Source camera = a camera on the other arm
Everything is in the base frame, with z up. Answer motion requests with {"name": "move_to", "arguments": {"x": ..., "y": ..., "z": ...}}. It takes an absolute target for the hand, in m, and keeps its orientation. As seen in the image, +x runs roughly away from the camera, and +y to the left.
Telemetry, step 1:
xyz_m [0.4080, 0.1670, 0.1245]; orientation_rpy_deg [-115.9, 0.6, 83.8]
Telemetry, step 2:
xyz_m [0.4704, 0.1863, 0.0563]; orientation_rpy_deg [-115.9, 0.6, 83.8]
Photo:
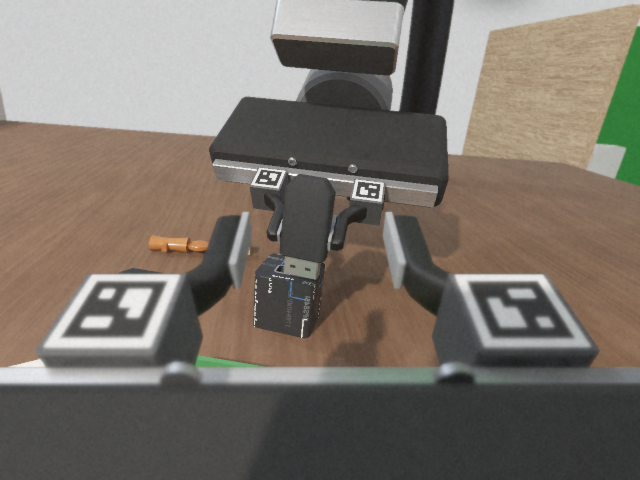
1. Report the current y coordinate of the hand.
0.1863 m
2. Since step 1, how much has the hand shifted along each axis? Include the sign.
[0.0624, 0.0193, -0.0682]
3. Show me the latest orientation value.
[-115.9, 0.6, 83.8]
